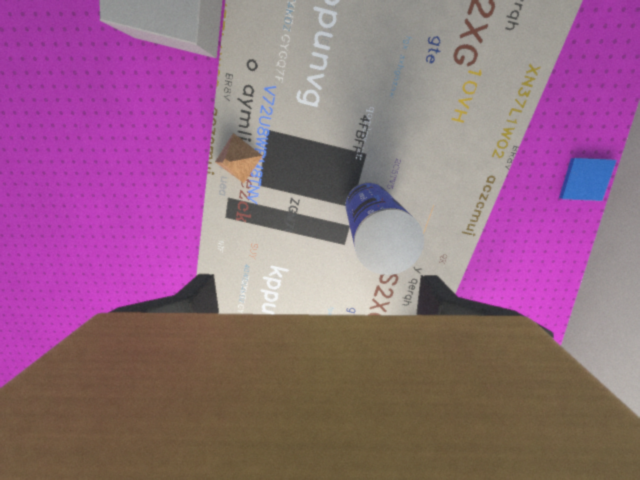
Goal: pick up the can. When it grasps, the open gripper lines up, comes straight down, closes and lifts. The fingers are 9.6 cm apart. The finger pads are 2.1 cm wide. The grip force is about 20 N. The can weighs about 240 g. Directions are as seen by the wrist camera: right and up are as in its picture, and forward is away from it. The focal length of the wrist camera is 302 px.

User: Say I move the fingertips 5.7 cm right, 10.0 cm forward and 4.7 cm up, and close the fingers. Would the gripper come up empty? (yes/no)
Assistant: no
